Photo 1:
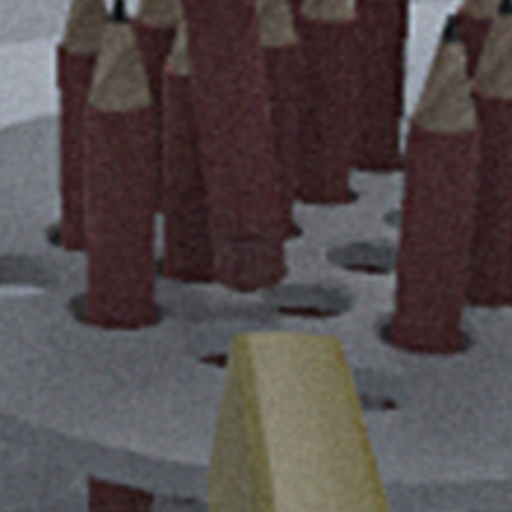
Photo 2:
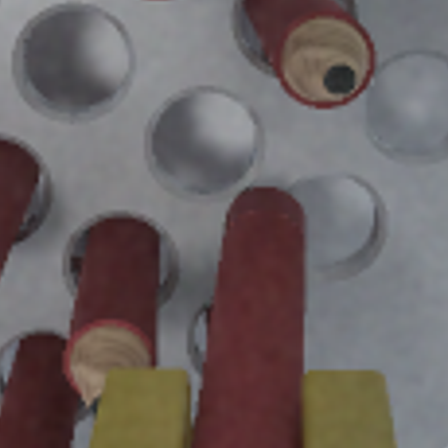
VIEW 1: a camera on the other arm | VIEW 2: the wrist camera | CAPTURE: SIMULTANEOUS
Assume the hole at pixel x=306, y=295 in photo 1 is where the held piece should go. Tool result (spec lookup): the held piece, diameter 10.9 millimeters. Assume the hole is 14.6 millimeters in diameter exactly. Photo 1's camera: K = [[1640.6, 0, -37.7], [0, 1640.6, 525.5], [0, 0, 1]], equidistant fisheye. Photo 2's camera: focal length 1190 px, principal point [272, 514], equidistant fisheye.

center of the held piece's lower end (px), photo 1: [253, 283]
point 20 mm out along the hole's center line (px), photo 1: [313, 177]
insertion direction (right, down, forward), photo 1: [0.04, 0.84, 0.54]
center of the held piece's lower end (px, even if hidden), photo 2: [266, 220]
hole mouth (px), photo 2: [204, 145]
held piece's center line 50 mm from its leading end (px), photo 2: [248, 432]
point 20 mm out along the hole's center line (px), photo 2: [208, 183]
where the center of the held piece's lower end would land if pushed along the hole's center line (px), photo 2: [263, 208]
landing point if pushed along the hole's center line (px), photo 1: [251, 316]
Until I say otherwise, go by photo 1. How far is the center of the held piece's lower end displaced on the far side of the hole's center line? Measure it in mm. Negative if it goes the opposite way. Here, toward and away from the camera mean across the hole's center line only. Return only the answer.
-8.8
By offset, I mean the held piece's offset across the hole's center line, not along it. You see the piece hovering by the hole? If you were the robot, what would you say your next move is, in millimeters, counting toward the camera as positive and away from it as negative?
-8.8 mm
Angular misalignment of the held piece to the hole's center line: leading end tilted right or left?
right
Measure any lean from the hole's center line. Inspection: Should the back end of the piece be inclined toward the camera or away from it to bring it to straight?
The back end should be inclined 5° toward the camera.
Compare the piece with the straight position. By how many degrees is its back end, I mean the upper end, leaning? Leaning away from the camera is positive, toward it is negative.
+5°
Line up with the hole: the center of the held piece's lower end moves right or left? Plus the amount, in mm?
right, 8.4 mm
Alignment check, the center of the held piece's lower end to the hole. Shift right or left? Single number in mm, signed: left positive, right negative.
-8.4
